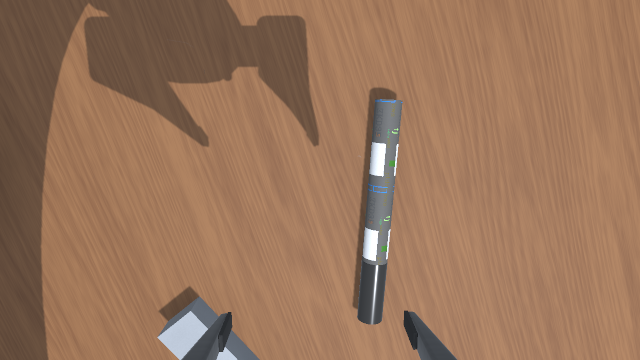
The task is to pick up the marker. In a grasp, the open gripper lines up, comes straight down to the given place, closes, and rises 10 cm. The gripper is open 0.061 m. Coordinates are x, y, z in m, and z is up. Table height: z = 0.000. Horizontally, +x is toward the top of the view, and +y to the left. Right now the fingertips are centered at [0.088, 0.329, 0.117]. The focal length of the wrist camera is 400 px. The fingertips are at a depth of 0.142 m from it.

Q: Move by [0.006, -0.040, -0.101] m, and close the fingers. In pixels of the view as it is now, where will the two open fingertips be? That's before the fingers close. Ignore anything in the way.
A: [332, 221] and [433, 220]

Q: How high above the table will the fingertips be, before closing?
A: 0.016 m

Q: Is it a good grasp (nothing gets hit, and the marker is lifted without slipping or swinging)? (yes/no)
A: no
